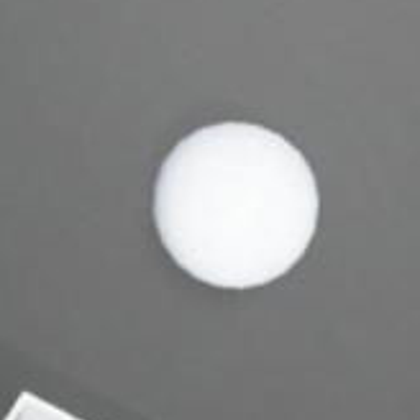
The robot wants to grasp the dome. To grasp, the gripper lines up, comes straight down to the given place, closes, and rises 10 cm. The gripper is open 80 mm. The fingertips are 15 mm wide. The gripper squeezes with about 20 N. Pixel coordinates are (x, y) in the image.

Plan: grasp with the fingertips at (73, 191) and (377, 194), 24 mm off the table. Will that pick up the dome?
No
